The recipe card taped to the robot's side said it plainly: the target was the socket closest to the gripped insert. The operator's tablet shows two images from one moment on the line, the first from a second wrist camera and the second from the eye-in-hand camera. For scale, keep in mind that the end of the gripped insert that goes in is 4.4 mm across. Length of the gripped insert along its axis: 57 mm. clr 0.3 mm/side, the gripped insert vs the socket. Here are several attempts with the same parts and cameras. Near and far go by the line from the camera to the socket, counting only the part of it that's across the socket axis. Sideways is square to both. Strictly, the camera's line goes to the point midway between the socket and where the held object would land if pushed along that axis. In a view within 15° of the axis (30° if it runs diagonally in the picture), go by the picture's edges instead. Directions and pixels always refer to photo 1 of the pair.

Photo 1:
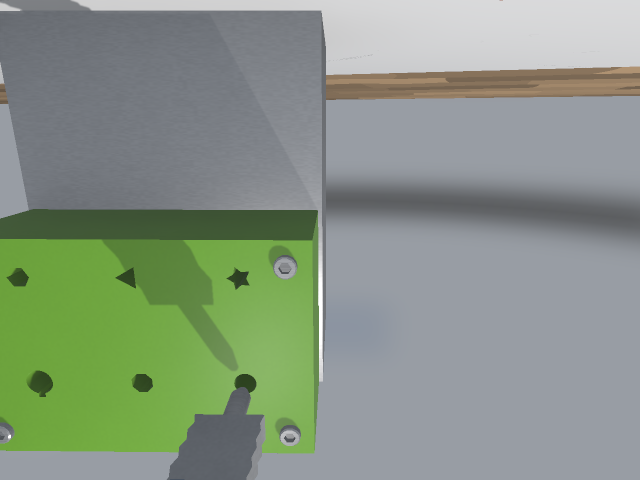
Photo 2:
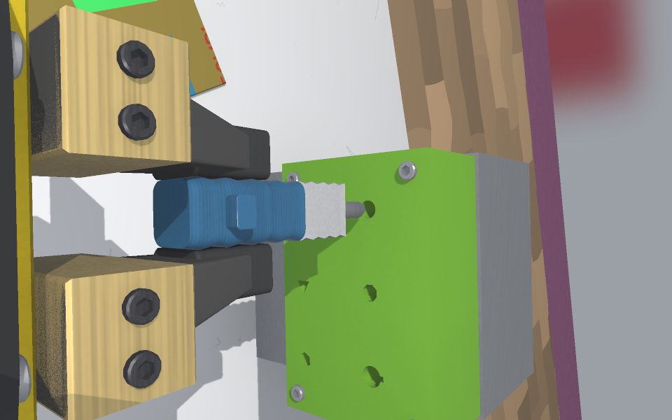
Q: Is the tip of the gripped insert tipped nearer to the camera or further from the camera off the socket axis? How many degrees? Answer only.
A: 0.0°

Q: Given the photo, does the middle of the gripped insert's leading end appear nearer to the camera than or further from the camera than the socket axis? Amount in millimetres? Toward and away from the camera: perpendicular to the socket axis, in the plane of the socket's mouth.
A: 0.0 mm

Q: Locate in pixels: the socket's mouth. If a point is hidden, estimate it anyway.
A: (245, 383)

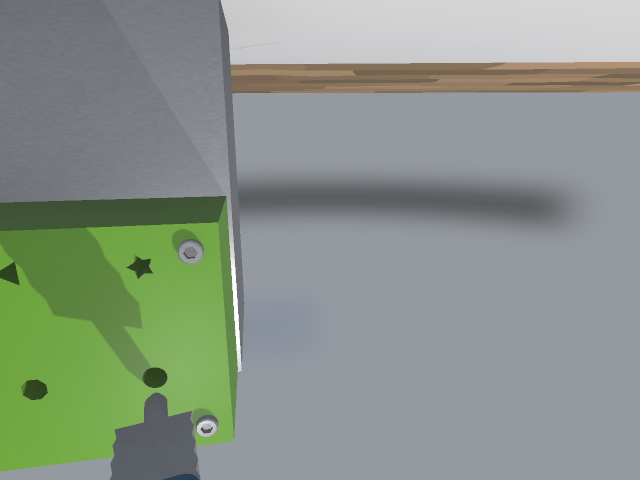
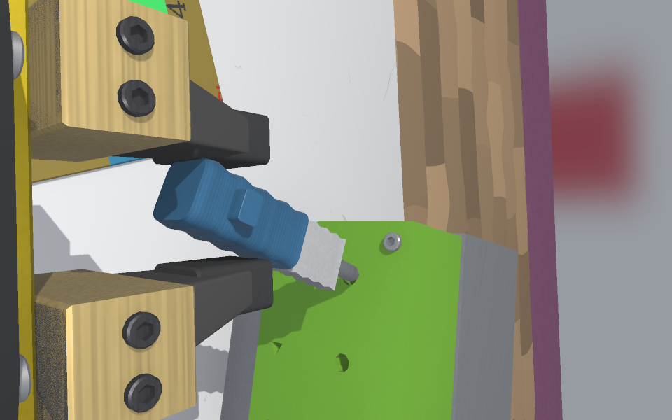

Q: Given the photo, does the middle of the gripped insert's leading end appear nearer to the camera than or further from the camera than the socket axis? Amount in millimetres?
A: 3.0 mm further

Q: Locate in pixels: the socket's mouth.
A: (155, 377)

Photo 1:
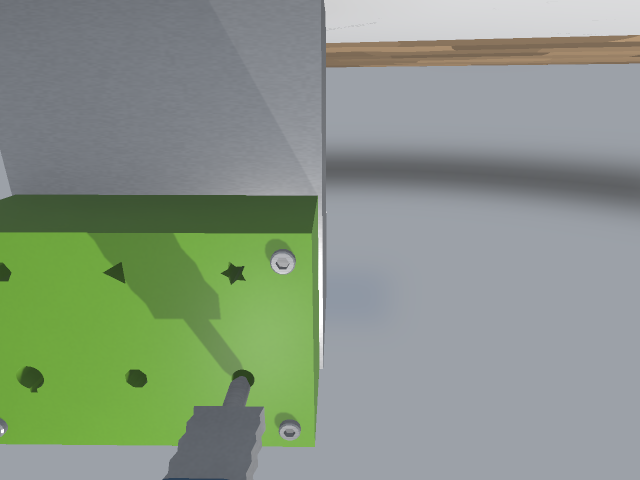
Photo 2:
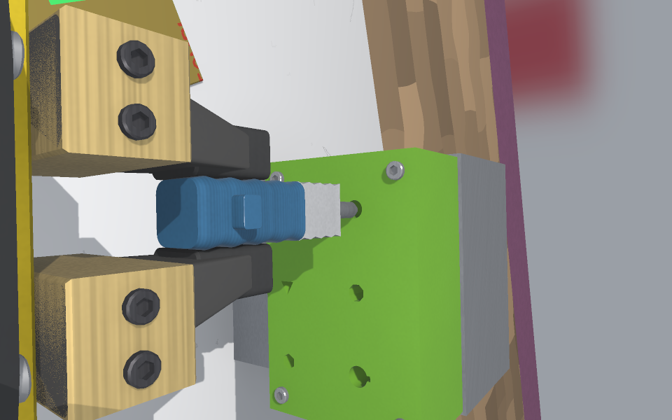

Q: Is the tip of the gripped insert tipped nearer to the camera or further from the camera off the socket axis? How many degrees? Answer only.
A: 0.1° further

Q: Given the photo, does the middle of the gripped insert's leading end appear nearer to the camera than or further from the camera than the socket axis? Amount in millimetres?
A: 0.2 mm further

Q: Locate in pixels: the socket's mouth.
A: (243, 379)
